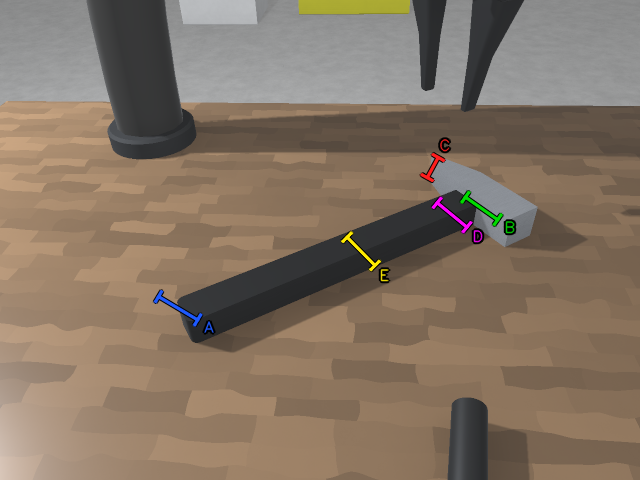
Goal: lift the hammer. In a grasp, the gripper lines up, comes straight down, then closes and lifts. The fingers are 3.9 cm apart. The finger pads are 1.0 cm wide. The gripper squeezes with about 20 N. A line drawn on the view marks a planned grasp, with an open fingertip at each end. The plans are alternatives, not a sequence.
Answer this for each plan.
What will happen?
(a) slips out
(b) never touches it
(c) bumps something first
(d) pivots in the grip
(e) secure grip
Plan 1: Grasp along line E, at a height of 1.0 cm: d
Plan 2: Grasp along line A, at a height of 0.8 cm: c
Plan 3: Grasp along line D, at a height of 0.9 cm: e
